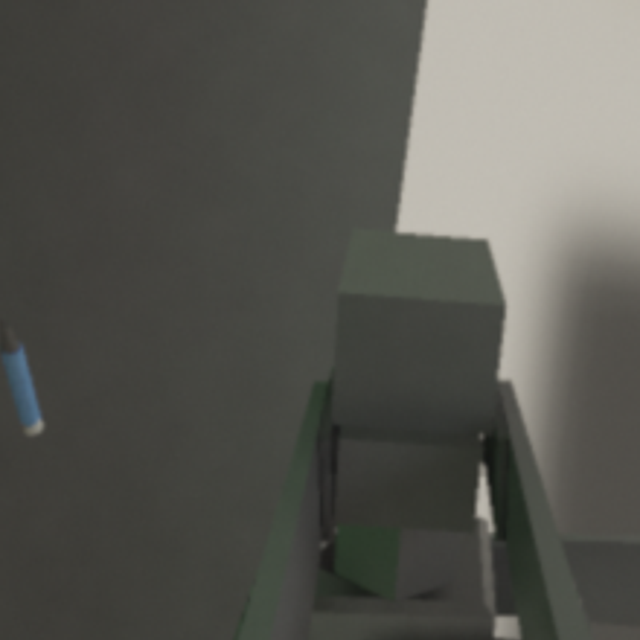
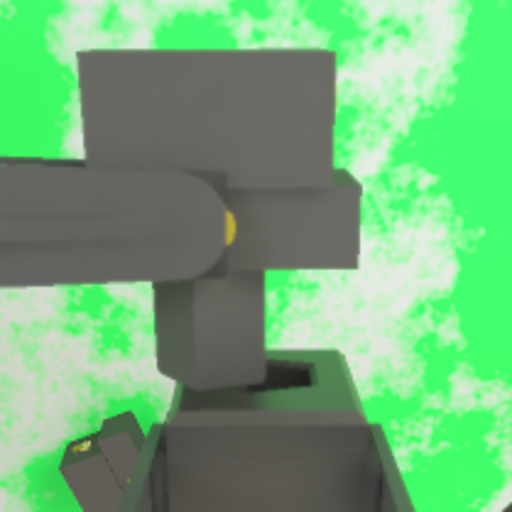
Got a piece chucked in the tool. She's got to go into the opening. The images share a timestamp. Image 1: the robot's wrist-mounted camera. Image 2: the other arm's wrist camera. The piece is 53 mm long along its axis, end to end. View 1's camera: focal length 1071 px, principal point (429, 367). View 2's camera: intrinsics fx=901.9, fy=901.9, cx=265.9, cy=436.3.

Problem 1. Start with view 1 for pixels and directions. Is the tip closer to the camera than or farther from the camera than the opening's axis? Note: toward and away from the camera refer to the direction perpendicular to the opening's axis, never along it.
closer
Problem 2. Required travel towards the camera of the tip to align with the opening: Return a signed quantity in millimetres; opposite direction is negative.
-9
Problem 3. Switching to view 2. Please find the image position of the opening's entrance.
(264, 374)
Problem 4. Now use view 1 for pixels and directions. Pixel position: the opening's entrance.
(368, 551)
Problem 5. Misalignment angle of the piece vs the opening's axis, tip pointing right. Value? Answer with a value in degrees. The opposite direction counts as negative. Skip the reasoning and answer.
-3
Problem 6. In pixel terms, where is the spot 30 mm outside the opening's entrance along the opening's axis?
(371, 393)
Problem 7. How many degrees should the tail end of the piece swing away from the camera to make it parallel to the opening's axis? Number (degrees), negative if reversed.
0
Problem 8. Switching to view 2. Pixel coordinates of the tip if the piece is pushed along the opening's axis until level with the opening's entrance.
(216, 382)
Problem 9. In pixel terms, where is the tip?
(216, 372)
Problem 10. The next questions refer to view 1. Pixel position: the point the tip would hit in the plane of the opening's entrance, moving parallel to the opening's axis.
(395, 579)
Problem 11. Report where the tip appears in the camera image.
(395, 569)
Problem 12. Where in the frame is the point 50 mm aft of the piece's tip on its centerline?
(420, 281)
